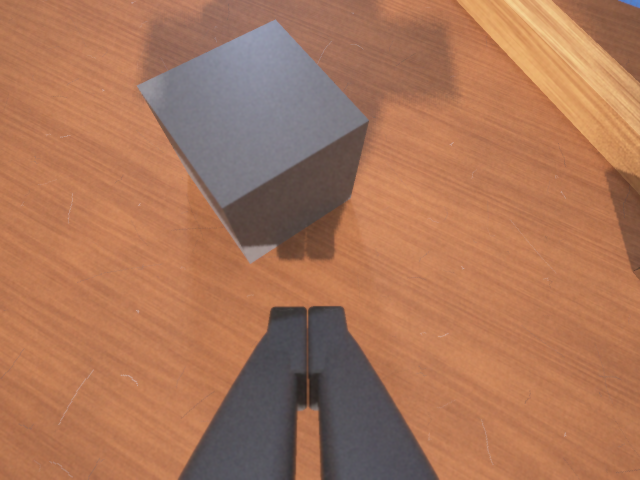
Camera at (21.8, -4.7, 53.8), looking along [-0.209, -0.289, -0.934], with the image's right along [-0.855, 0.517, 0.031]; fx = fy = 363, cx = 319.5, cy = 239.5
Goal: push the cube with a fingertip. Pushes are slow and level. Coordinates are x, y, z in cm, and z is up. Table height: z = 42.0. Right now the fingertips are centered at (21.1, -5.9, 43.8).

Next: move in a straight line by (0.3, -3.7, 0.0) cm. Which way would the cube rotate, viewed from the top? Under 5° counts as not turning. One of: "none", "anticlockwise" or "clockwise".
clockwise
